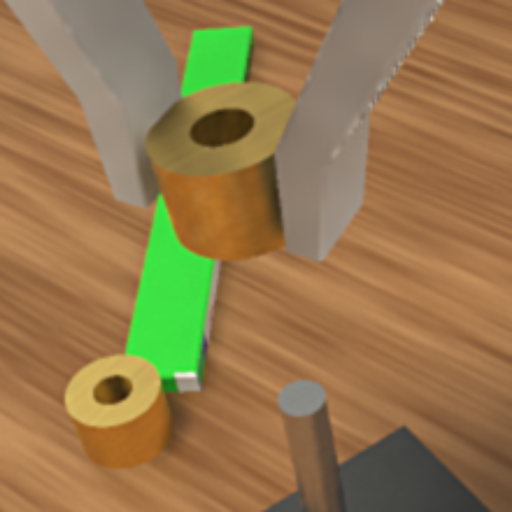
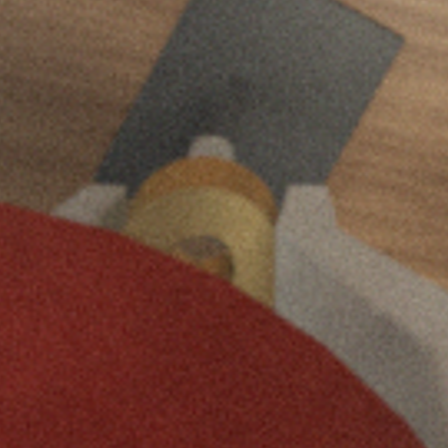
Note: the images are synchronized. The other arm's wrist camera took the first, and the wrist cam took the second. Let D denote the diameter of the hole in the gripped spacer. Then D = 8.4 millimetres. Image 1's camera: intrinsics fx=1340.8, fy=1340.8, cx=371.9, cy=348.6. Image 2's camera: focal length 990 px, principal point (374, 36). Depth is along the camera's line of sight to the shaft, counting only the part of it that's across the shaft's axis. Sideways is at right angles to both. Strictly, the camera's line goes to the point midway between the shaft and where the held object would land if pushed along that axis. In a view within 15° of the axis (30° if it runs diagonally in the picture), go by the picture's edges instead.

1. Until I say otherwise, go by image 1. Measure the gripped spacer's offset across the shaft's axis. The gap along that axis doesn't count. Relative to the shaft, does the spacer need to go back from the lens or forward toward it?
Forward toward the lens, 2 mm.
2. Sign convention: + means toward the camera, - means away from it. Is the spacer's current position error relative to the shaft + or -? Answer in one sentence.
The error is -.
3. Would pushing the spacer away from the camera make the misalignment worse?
Yes
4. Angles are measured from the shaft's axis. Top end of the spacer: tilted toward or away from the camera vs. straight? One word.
away
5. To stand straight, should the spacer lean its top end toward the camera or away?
toward
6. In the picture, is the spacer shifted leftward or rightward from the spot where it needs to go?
It's shifted leftward.
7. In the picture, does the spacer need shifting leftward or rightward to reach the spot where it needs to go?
It needs shifting rightward.
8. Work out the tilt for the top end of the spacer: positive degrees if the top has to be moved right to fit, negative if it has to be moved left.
+3°
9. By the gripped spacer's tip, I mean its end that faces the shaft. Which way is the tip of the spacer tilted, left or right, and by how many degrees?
Right, 3 degrees
